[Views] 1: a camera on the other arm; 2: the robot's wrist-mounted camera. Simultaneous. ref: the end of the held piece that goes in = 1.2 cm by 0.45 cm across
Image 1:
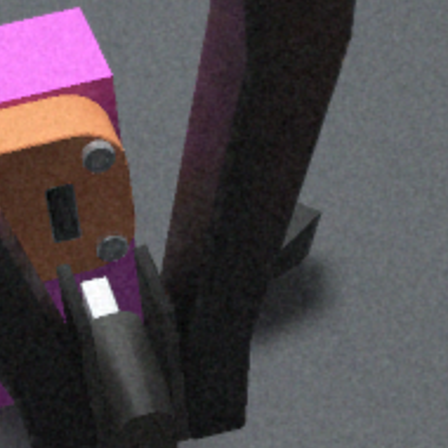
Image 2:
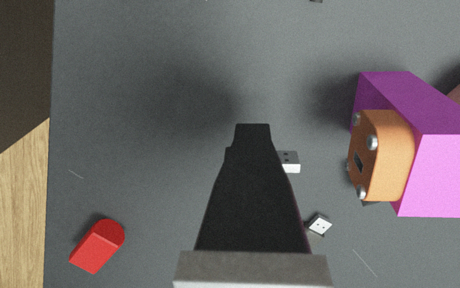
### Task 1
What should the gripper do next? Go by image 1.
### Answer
It's lined up and straight, so slide it straight in.
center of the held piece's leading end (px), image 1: [97, 305]
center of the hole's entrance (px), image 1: [63, 213]
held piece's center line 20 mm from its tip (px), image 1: [127, 386]
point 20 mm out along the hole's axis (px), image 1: [88, 281]
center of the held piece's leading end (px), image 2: [298, 161]
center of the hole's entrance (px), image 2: [358, 161]
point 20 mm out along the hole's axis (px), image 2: [313, 161]
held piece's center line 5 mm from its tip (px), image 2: [287, 161]
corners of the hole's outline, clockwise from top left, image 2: [355, 150], [363, 165], [361, 174], [353, 159]
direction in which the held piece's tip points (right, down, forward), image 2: [1.00, 0.00, -0.07]
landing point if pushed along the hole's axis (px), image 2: [358, 161]
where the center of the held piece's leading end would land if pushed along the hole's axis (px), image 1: [63, 213]
